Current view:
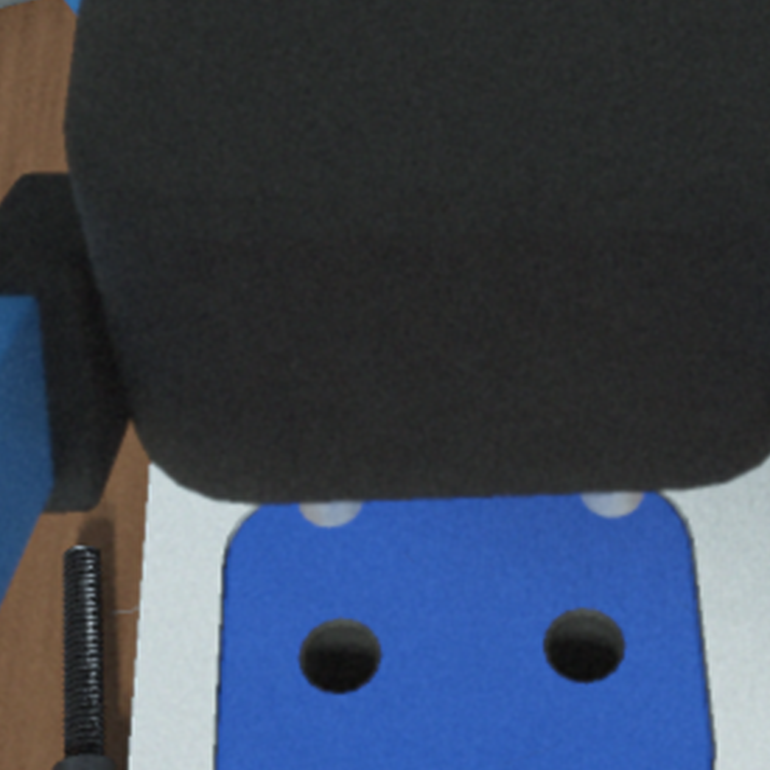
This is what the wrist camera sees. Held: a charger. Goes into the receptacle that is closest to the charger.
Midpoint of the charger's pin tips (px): (471, 497)
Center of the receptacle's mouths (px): (462, 650)
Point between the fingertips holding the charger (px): (465, 267)
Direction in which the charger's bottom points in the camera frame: [-0.01, 0.63, 0.77]
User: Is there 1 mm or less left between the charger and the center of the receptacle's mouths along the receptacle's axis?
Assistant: No
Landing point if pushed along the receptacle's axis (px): (476, 669)
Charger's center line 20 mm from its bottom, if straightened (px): (466, 329)
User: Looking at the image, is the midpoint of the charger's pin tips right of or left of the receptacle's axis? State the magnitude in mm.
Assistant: 1 mm right
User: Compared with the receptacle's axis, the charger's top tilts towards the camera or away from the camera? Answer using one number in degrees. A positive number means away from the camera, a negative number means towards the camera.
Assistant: +1
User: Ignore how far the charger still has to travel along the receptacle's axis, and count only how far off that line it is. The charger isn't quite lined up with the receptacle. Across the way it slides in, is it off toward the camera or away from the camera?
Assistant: toward
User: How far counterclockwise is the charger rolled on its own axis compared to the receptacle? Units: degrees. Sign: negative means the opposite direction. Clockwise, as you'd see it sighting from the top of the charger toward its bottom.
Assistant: 0
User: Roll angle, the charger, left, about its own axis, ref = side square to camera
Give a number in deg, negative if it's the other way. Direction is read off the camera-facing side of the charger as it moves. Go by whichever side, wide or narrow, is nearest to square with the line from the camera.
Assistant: 0
